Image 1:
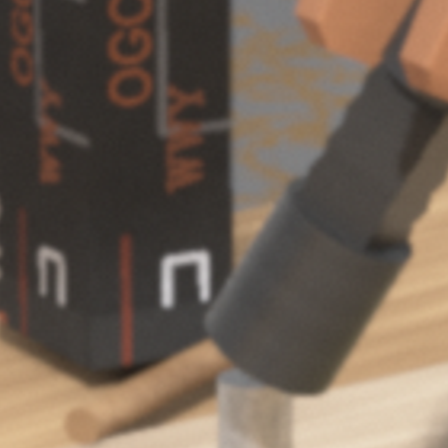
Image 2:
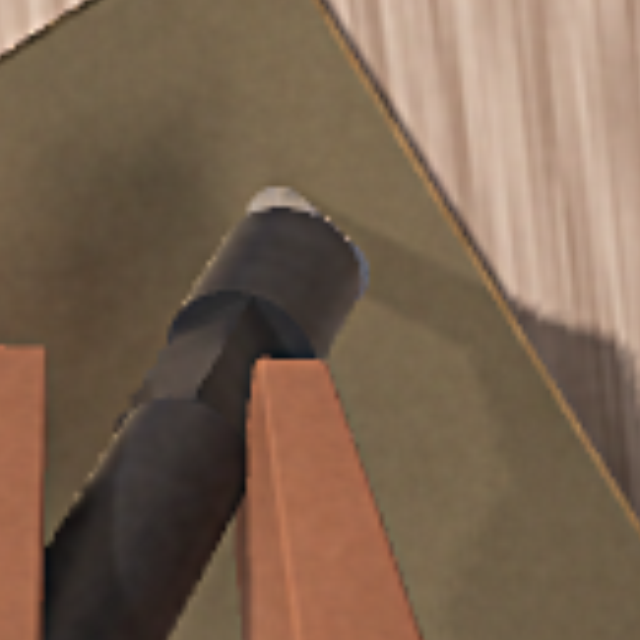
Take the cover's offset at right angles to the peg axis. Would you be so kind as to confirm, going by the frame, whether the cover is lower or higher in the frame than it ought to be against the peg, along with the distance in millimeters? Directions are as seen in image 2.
Higher, 0.8 mm
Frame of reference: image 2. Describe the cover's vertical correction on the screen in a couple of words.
Move it down
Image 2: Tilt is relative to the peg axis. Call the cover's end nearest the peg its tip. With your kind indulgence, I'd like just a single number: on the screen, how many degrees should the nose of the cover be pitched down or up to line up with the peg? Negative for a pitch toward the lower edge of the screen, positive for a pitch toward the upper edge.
-21°
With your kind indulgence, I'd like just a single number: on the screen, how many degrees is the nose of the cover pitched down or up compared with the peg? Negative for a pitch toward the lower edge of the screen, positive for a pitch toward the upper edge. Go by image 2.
+21°
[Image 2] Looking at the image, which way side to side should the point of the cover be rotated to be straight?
Left
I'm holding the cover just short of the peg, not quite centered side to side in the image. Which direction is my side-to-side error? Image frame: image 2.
Leftward.
